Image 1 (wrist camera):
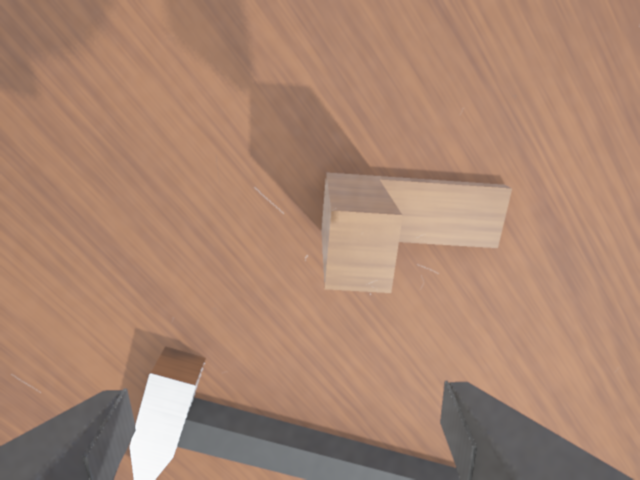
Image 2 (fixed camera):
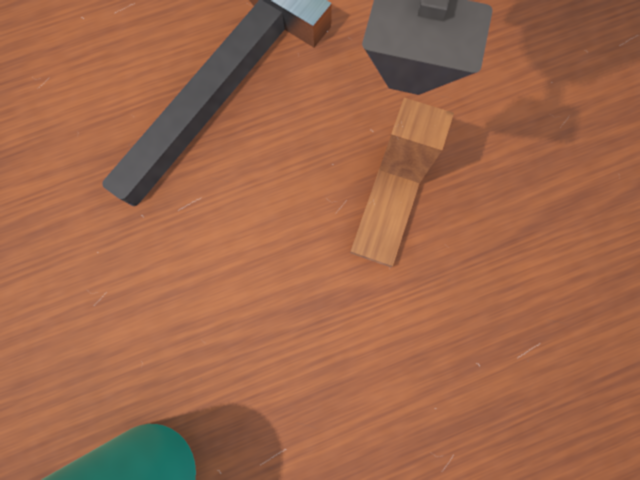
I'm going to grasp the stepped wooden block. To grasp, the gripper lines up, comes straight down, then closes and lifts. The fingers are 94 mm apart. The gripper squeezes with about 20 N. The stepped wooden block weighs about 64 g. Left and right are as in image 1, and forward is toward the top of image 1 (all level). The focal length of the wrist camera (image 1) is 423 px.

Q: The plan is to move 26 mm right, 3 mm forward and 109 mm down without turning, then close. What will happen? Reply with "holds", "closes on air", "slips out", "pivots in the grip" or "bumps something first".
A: holds

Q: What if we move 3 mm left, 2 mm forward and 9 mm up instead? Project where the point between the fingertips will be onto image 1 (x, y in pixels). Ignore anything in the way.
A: [275, 423]

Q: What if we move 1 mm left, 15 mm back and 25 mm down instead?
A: [290, 389]

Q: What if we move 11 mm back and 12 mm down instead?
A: [290, 405]

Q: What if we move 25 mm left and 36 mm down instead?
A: [226, 338]
